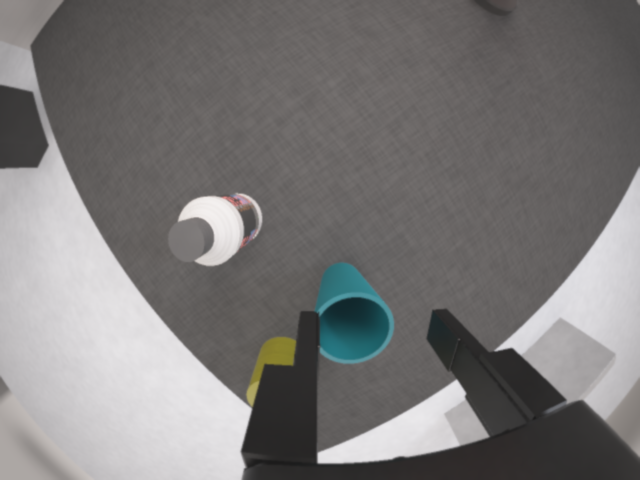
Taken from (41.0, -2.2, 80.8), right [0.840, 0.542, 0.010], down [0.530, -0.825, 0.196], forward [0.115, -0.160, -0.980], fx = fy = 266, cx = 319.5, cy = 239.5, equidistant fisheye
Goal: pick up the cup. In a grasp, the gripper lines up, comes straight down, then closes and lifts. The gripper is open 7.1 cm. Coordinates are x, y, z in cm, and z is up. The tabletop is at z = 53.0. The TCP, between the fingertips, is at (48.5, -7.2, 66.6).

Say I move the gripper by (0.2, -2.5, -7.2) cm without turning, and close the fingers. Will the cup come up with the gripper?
Yes.

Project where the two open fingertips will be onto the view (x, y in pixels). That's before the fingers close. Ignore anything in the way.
(305, 308) and (383, 308)

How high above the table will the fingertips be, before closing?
6.4 cm

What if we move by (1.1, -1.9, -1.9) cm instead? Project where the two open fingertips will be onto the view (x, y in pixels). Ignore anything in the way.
(317, 340) and (413, 338)

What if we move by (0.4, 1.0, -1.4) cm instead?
(332, 307) and (433, 305)
